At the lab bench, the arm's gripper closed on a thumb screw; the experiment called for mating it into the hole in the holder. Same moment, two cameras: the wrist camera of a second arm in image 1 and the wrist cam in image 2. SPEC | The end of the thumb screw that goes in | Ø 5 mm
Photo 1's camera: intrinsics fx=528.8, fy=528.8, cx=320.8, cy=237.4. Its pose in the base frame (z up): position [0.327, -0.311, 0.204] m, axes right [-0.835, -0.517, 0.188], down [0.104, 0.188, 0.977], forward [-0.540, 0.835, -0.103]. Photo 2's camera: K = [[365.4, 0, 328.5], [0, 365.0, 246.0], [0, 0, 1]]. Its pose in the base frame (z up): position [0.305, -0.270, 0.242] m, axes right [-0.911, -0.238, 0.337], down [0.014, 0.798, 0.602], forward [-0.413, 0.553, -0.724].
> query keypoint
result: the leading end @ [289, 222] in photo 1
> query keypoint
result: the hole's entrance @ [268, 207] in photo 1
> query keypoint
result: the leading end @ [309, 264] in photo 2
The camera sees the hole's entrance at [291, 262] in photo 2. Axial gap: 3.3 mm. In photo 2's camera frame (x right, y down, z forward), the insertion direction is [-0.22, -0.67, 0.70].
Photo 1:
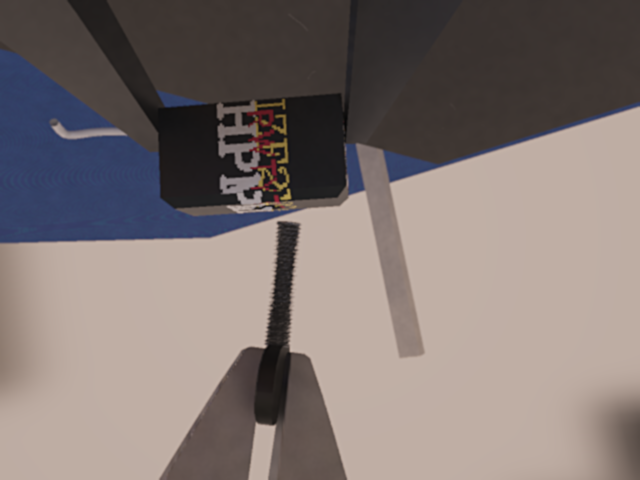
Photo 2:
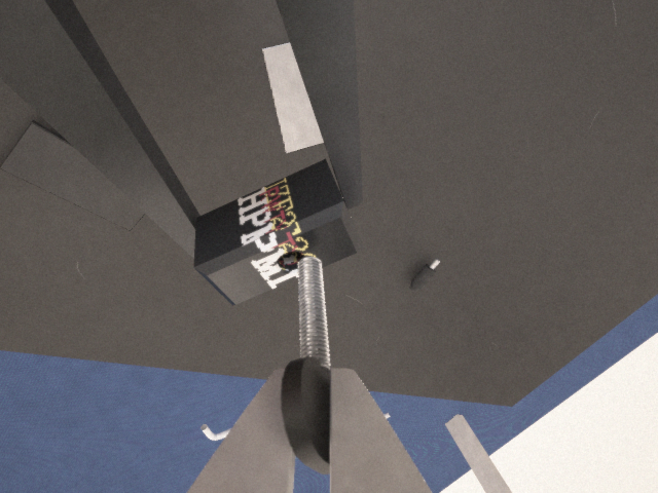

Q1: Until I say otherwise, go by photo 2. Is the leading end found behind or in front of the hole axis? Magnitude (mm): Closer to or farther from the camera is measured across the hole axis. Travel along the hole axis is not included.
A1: in front, 2 mm
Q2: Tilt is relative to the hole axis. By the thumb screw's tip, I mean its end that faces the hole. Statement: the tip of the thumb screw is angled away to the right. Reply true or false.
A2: true
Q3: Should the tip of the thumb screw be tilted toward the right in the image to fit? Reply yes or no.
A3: no
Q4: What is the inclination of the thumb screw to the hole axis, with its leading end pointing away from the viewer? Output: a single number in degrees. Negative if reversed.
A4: -1
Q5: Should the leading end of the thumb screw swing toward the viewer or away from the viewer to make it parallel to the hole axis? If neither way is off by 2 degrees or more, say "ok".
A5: ok
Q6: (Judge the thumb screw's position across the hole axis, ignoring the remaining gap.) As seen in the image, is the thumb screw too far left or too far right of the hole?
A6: Too far right
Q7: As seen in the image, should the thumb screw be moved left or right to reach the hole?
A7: Left
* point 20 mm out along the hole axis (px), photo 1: [274, 313]
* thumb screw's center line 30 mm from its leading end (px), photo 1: [273, 384]
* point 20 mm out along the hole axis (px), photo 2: [309, 344]
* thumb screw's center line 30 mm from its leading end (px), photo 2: [318, 419]
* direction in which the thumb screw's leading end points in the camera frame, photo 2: [-0.08, -0.71, 0.69]
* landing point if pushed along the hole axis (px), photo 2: [306, 252]
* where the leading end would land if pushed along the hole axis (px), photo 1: [288, 205]
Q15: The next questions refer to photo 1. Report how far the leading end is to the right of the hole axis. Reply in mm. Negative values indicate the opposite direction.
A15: 4
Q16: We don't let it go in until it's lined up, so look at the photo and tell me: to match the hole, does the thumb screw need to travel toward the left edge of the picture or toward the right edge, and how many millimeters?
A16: Toward the left edge, 4 mm
